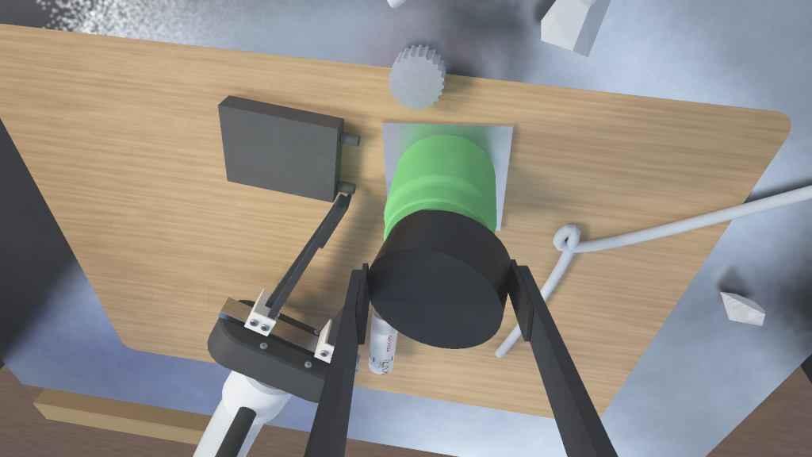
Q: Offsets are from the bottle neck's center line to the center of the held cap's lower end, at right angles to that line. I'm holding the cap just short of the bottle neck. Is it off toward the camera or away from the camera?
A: It's off toward the camera.
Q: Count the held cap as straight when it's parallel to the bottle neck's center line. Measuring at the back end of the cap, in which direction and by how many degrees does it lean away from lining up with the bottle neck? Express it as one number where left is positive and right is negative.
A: +11°
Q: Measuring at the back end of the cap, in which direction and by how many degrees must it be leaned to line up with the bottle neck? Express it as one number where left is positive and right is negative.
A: -11°
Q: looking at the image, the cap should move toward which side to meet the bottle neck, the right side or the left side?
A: the left side
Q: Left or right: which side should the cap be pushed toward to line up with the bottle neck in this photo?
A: left
